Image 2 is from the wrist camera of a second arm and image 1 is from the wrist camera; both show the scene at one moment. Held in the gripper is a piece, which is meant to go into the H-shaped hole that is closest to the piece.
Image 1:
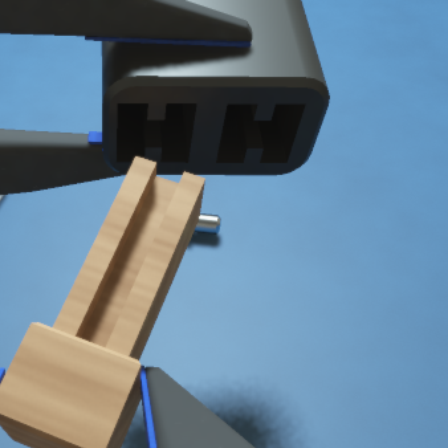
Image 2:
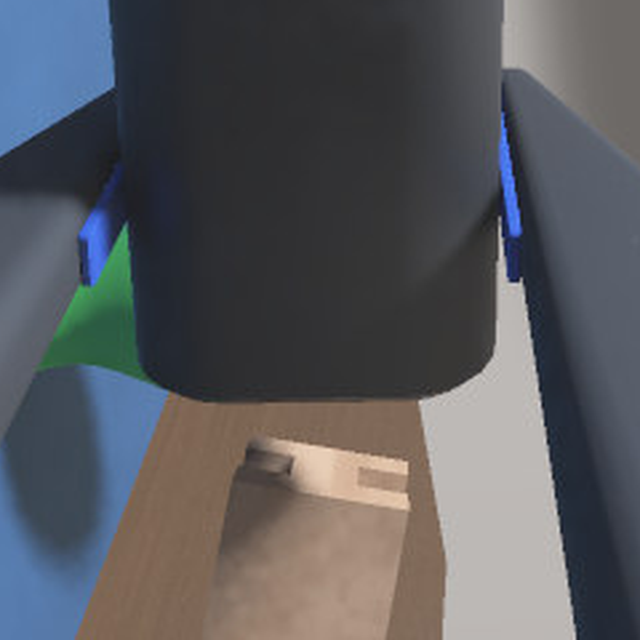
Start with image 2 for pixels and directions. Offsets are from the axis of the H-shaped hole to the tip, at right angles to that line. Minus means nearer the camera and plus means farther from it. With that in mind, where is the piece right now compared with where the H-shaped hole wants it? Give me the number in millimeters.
+3 mm
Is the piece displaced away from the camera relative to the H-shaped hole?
Yes
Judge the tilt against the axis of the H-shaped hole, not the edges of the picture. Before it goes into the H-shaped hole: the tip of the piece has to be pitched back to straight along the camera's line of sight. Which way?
Toward the lens
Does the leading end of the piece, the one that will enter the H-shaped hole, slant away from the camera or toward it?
away
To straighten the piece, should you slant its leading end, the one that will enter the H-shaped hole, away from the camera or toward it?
toward
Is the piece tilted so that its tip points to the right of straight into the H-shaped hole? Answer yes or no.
yes
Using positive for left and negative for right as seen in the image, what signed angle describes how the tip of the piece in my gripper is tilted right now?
-13°
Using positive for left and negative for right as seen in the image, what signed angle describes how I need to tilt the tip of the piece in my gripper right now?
13°
